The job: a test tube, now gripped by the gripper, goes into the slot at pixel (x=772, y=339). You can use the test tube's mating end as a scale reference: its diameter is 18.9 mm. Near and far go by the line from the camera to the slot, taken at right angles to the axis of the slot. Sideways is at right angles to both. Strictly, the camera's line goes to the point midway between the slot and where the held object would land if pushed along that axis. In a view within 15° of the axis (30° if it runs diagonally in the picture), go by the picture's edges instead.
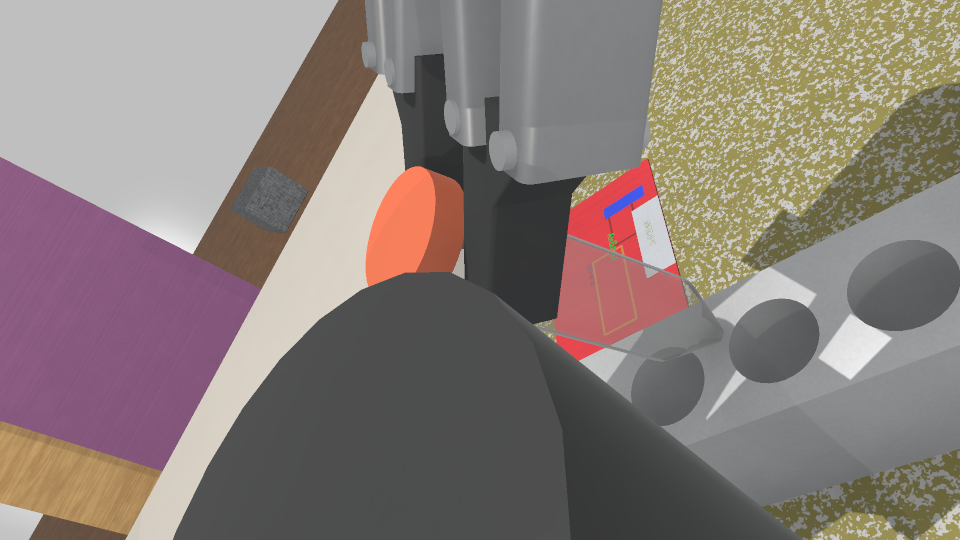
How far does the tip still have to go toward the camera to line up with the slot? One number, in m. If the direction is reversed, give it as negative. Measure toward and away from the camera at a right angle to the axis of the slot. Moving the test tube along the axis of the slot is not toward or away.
0.0116
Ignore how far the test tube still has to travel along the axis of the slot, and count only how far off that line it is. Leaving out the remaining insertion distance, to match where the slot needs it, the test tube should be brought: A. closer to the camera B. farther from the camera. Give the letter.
A
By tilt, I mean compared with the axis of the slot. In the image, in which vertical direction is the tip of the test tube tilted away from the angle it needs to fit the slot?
Up
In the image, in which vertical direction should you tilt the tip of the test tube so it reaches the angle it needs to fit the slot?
Down
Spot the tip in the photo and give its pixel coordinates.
[714, 333]
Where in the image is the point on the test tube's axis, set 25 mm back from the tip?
[639, 309]
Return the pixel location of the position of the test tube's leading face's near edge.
[721, 339]
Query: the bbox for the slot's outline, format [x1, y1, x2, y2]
[729, 298, 819, 383]
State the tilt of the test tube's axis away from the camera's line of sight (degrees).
38°
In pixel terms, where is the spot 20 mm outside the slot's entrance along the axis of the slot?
[724, 298]
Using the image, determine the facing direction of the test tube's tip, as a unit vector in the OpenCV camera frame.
[0.81, 0.25, 0.54]
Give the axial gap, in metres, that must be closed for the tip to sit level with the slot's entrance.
0.0007 m
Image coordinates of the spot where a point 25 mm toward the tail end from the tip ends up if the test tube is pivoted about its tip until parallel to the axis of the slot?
[652, 284]
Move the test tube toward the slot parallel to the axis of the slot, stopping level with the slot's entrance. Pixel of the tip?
[716, 334]
